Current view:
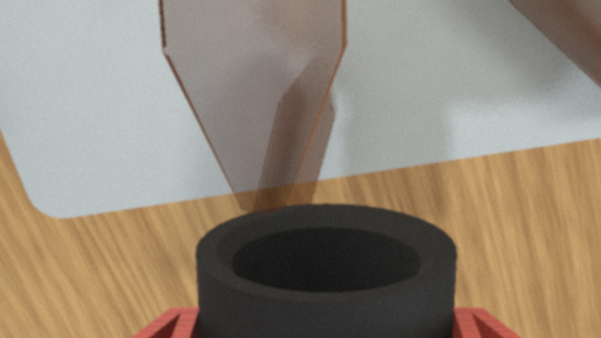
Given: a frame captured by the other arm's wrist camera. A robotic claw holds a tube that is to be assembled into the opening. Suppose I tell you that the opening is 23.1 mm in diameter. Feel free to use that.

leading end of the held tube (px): [263, 207]
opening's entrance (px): [326, 247]
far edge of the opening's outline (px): [323, 214]
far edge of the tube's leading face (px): [263, 201]
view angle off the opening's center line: 68°
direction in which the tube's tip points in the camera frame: [0.03, 0.93, 0.37]
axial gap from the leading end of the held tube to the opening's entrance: 0.65 cm
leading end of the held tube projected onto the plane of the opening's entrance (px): [264, 258]
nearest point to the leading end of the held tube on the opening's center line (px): [326, 196]
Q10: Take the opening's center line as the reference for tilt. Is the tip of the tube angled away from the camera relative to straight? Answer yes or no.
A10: no
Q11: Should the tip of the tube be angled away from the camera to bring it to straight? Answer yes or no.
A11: yes
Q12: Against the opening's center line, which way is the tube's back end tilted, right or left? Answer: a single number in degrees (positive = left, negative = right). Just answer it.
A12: +1
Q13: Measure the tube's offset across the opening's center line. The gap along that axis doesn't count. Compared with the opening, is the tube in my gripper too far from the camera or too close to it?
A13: It's too close to the camera.
